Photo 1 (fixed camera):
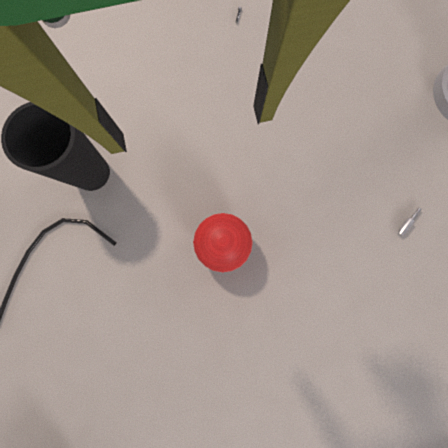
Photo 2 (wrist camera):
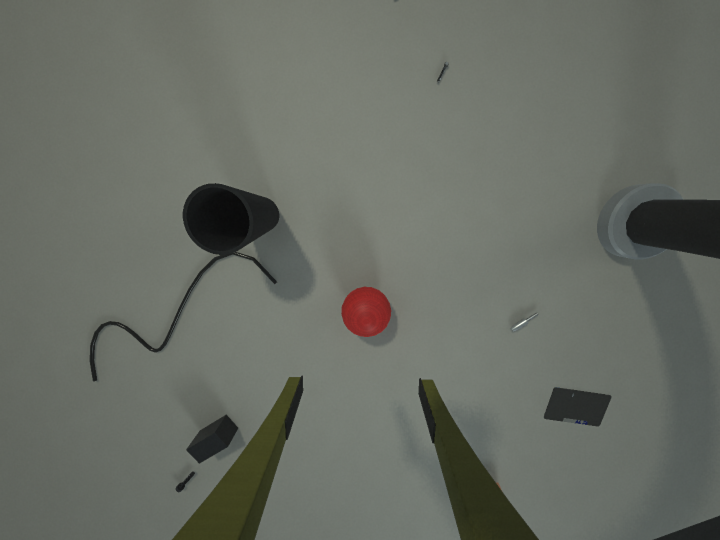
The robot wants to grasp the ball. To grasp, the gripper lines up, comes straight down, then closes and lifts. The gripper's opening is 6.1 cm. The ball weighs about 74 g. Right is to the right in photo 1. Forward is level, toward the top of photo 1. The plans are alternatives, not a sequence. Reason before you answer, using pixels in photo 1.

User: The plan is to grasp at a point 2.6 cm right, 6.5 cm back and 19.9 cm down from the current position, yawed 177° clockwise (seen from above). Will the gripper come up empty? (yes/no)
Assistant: Open fingertips: [206, 277] and [263, 261]
Their height above the table: 3.5 cm
Way in: clear.
The fingers overlap it by 1.3 cm from their tips.
They meet a corner or a slope.
That's too steep for friction to hold.
Answer: yes

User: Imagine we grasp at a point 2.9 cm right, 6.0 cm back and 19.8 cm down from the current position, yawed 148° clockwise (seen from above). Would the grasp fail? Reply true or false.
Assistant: Open fingertips: [216, 285] and [258, 243]
Their height above the table: 3.5 cm
Way in: clear.
The fingers overlap it by 1.7 cm from their tips.
They meet a corner or a slope.
That's too steep for friction to hold.
Answer: true
